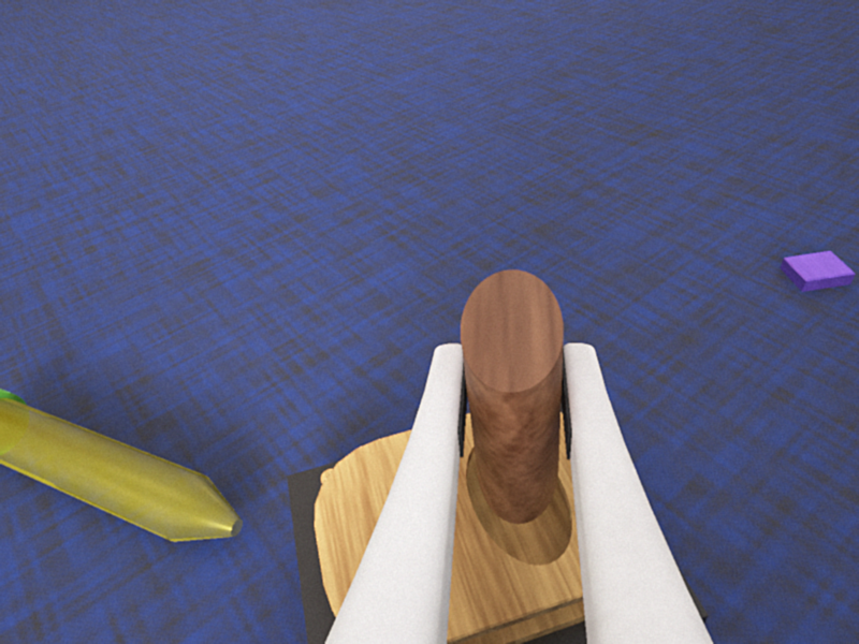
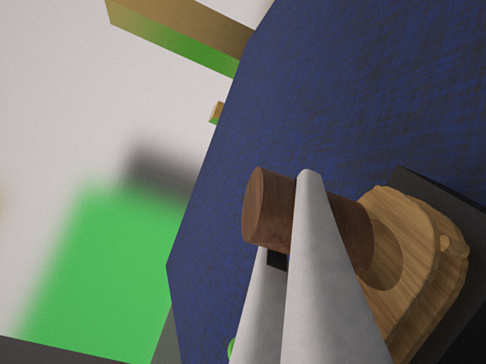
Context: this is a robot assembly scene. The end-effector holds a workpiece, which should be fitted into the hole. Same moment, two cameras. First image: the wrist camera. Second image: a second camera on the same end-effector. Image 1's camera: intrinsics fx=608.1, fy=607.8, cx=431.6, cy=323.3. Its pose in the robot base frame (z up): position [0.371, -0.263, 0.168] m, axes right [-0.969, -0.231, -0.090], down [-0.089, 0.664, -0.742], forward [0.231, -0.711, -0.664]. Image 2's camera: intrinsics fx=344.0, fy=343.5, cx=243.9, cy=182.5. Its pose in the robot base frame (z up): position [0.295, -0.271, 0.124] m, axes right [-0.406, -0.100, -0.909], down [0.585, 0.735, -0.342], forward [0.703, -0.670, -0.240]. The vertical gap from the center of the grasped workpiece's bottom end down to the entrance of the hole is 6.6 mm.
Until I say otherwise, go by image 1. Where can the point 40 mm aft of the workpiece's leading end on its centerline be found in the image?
[511, 334]
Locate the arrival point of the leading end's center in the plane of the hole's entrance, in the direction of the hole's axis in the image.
[517, 474]
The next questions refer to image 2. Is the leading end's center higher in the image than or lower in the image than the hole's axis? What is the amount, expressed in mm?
higher, 3.4 mm
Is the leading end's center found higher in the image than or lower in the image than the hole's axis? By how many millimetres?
higher, 3.4 mm
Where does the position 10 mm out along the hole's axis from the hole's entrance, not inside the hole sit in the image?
[349, 243]
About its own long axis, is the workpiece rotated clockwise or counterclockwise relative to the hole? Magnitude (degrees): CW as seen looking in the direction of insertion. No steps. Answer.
clockwise, 21 degrees
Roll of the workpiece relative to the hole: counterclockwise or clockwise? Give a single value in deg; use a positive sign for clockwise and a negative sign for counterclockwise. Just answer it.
21
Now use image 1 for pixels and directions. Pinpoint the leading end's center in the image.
[517, 458]
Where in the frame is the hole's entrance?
[516, 492]
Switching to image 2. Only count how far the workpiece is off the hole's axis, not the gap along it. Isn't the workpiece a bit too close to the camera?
No
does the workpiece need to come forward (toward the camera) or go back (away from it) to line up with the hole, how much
forward, 3.7 mm
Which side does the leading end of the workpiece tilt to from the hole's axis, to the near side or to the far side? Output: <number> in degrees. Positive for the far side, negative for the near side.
-1
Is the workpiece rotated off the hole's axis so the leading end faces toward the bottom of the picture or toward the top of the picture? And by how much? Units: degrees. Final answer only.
up, 2 degrees
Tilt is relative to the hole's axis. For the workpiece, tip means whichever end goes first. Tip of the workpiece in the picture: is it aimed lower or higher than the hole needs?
higher
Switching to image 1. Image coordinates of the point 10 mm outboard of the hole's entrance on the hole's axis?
[517, 468]
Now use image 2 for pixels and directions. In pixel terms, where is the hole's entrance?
[372, 251]
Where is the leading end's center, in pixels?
[355, 235]
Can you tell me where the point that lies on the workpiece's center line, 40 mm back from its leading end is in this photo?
[258, 203]
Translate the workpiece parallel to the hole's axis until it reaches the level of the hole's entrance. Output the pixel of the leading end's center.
[369, 241]
